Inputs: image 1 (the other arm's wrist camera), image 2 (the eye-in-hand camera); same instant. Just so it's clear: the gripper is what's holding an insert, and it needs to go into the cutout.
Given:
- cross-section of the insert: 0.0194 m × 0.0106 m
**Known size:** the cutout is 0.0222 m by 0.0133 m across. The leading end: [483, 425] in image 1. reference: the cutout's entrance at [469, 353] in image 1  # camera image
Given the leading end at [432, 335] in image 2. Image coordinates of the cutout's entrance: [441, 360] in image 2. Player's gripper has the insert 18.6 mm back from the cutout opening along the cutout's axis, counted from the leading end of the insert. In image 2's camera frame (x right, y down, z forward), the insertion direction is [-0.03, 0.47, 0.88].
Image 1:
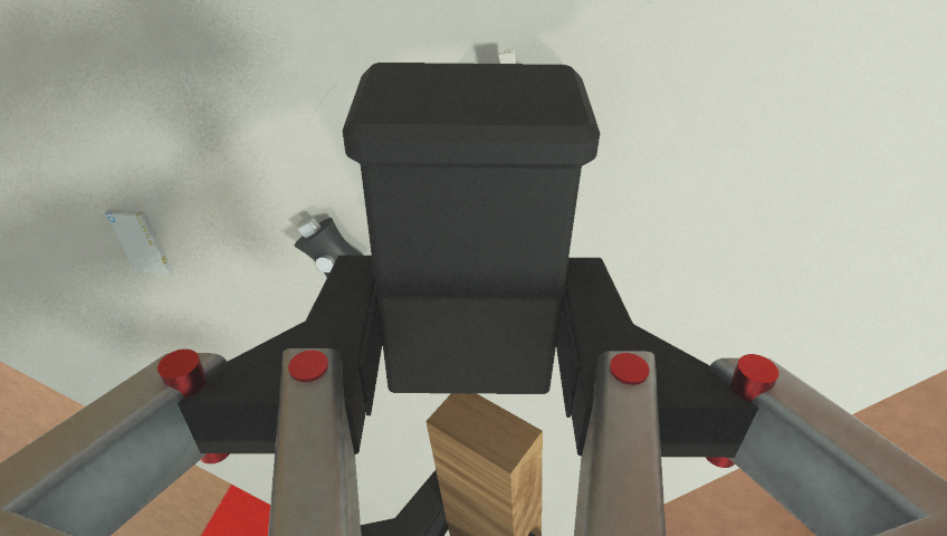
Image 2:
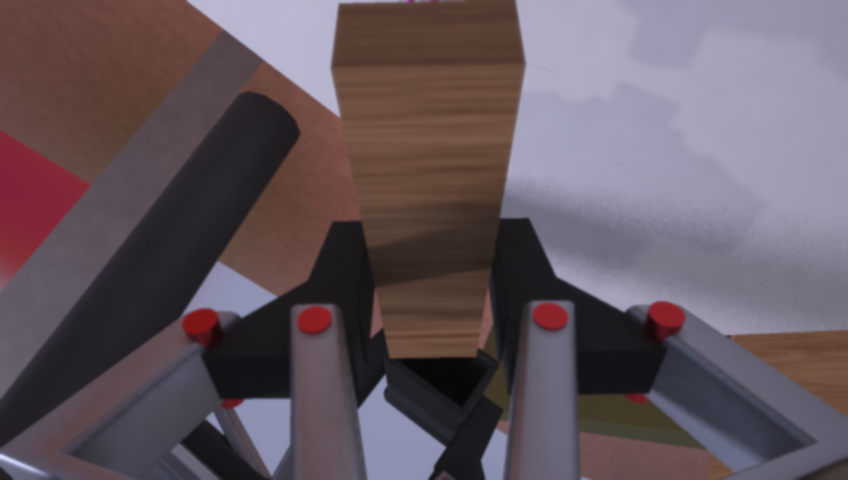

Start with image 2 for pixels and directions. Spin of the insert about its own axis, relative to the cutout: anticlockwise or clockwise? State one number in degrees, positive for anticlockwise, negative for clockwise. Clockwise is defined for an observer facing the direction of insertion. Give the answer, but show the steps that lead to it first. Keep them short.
Across its leading end, its midline runs from [390, 335] to [474, 334]
Matched to the cutout, that would run from [399, 312] to [467, 358]
So it's rolled about 37° anticlockwise
Answer: 37
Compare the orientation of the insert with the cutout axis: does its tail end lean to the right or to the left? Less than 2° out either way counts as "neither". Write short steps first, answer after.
Leading end at [432, 335]
50 mm back along its center line: [430, 208]
If it were straight, that would be at [446, 227]
The difference has a component of 19.6 px to the left
At about 6.6 px/mm, that's 19.6 / 6.6 = 3.0 mm
Its tail end leans asin(3.0 / 50) = 3° that way, so its leading end points to the right
Answer: Left
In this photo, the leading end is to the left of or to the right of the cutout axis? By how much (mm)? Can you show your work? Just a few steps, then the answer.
Leading end at [432, 335], cutout at [441, 360]
Gap along the axis ≈ 18.6 mm
Pushed straight in, it lands at [429, 358]
Its miss has a component of 12.0 px to the left
Scale that way ≈ 3.85 px/mm
Offset = 12.0 / 3.85 = 3.1 mm
Answer: Left, 3.1 mm
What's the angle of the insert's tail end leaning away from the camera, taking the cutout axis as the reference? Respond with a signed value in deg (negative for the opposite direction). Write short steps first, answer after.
If it were straight, the insert would be seen about 19° from end-on
It's seen about 23° from end-on
Its tail end leans 23 - 19 = 4° further from the camera, so its leading end points nearer to the camera
Answer: 4
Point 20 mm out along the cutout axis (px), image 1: [468, 423]
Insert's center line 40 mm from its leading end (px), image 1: [493, 525]
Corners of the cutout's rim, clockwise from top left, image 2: [422, 316], [491, 364], [462, 407], [391, 355]
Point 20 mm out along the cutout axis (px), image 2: [446, 335]
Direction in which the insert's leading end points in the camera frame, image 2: [0.02, 0.54, 0.84]
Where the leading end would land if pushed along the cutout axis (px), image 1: [485, 359]
